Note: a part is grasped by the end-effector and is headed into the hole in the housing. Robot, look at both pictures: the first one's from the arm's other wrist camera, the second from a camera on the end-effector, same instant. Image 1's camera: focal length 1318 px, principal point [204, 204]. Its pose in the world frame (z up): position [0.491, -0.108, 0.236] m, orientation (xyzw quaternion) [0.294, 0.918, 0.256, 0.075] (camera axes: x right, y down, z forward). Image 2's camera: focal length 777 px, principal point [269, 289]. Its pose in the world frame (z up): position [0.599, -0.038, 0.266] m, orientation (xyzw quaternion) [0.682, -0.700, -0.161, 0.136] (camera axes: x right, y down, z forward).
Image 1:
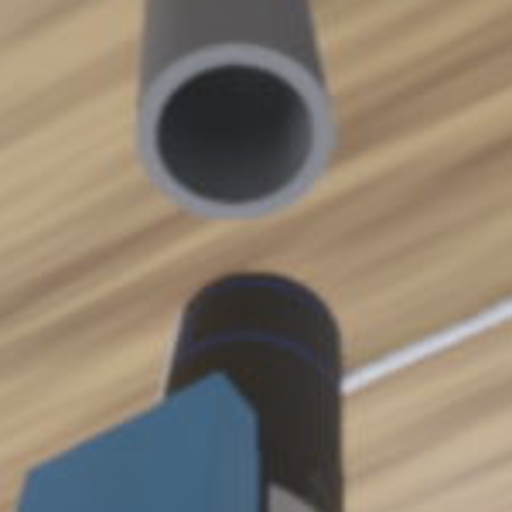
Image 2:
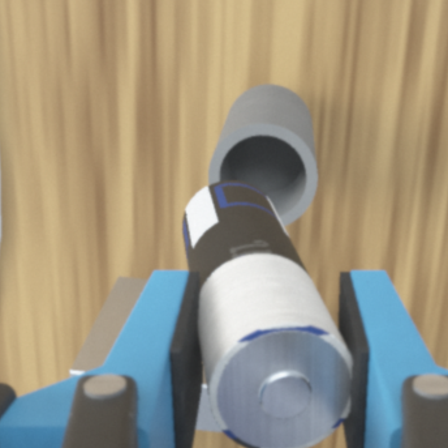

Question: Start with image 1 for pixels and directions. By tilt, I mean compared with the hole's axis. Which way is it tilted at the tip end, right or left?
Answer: right

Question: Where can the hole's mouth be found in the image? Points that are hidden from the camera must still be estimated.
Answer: [234, 136]

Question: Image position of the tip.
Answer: [257, 346]

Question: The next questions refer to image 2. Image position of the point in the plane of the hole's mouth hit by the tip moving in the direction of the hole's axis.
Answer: [242, 171]

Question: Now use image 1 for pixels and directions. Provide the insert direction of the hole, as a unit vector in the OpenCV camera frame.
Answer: [-0.01, -0.51, 0.86]

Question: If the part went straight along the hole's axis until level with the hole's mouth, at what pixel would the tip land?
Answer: [243, 169]

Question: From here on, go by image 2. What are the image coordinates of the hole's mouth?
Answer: [262, 178]

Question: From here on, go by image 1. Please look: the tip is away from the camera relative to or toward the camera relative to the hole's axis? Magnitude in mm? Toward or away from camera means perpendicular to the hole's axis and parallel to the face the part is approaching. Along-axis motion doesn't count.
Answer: 6 mm away

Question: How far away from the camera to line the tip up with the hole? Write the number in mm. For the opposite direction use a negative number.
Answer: -6

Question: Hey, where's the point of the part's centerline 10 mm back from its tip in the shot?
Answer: [252, 387]

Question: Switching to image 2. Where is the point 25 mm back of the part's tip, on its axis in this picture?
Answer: [244, 269]

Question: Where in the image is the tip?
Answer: [229, 226]

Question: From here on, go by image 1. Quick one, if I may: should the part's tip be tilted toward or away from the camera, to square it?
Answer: Toward

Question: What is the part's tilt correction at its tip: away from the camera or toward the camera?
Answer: The tip needs 9.0° toward the camera.

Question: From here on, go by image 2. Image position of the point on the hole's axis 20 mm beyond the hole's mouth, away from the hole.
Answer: [259, 201]

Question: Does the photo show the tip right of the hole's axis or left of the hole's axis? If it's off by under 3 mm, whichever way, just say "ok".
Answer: left

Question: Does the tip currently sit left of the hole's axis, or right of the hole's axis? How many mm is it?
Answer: 6 mm left
